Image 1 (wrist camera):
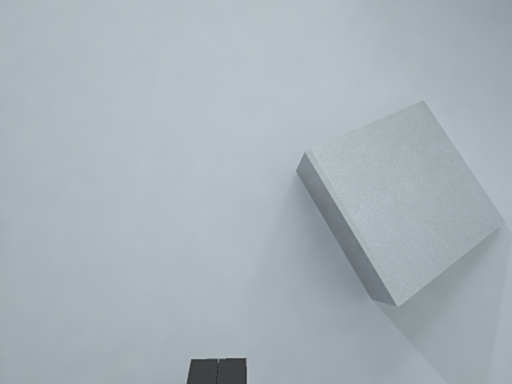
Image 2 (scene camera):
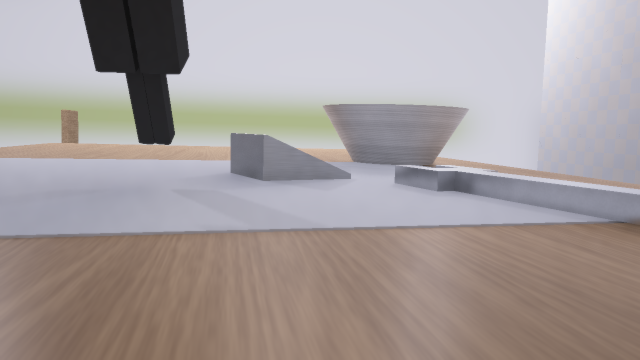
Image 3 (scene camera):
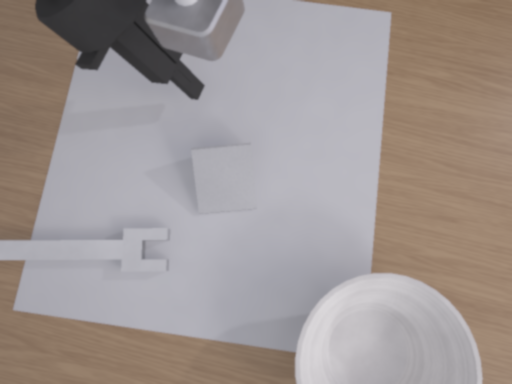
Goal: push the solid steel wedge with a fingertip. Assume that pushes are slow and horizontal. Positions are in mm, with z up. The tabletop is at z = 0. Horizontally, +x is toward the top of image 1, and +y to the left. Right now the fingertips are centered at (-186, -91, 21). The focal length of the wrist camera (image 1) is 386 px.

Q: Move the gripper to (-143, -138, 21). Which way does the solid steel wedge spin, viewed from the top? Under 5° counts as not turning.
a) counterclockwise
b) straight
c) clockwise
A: b

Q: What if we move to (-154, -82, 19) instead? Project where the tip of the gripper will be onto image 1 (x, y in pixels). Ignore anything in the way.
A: (195, 258)
